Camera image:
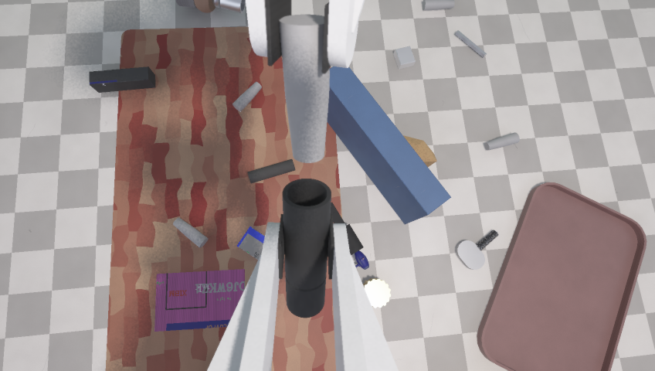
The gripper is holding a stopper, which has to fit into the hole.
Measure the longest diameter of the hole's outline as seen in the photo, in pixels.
41 px
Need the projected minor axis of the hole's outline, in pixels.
25 px
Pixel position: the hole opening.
(307, 193)
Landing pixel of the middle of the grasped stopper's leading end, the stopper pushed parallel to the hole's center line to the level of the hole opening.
(308, 190)
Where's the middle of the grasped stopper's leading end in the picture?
(308, 154)
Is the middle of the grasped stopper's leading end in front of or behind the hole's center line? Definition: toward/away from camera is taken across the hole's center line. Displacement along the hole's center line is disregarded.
behind
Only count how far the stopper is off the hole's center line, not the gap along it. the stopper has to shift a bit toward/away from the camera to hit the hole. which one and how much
toward, 1.5 mm
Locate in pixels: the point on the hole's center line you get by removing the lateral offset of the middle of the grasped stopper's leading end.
(307, 157)
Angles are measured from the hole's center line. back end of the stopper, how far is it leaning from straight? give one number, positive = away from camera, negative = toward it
+2.8°
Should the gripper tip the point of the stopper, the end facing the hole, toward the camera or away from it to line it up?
Away from it
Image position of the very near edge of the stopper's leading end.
(308, 163)
